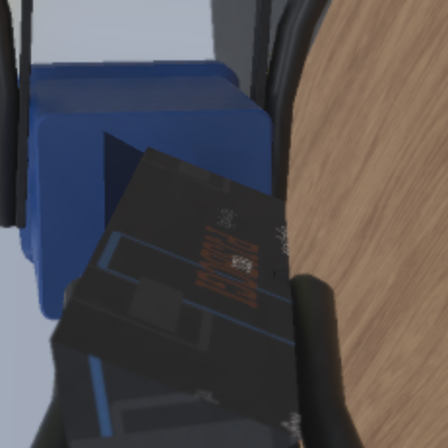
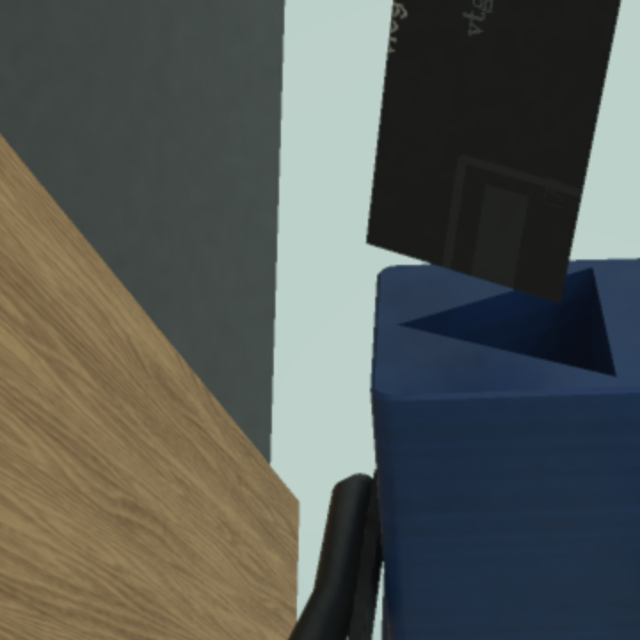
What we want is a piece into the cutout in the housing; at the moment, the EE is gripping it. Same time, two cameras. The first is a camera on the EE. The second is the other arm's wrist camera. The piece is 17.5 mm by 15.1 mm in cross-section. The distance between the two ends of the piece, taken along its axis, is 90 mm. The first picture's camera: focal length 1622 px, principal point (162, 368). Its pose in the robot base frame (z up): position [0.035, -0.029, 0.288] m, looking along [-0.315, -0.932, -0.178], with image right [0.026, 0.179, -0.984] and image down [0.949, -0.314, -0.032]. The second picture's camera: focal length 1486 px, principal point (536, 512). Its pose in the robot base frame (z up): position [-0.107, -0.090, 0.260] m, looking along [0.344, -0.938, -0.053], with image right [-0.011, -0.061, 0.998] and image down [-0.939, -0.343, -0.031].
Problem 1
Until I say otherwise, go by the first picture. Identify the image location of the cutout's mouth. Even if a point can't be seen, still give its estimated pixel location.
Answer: (155, 217)

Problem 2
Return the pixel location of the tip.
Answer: (200, 213)

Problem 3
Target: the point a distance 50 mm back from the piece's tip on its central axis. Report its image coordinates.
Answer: (178, 313)

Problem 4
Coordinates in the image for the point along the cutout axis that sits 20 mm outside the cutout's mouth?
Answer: (173, 253)

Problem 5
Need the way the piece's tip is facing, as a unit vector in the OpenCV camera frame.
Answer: [0.06, -0.27, 0.96]

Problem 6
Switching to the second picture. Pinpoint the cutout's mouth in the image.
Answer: (535, 320)

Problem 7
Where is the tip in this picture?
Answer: (482, 251)

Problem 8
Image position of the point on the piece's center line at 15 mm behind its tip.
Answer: (510, 81)

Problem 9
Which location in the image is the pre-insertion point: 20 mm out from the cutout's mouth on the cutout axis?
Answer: (534, 103)

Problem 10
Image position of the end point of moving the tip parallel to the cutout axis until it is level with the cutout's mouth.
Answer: (484, 331)

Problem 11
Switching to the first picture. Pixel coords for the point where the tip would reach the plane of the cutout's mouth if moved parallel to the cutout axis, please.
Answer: (192, 200)

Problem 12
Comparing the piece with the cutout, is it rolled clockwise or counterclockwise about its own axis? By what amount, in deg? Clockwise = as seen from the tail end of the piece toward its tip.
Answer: Counterclockwise, 8°

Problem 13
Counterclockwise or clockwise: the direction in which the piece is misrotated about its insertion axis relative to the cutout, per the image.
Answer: counterclockwise

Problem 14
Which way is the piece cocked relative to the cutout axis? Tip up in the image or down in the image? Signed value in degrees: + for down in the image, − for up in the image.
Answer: +1

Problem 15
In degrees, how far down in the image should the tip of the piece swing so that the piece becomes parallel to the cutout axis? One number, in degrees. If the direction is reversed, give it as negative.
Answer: -1

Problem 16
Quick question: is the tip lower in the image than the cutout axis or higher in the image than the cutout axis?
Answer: Higher

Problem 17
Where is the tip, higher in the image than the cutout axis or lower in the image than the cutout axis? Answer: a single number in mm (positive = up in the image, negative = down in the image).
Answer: +1.9

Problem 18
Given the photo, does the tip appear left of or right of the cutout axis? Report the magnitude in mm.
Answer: Right, 4.6 mm

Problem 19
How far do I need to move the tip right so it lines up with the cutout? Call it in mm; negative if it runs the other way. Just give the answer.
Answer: -4.6

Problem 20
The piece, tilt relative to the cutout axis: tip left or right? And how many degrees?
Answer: Right, 10°

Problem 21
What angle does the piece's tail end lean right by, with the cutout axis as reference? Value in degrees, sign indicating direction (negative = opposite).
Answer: -10

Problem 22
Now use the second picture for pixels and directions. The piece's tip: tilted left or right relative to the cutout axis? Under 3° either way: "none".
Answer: Left

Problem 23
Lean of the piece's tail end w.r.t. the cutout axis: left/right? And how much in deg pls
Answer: Right, 10°
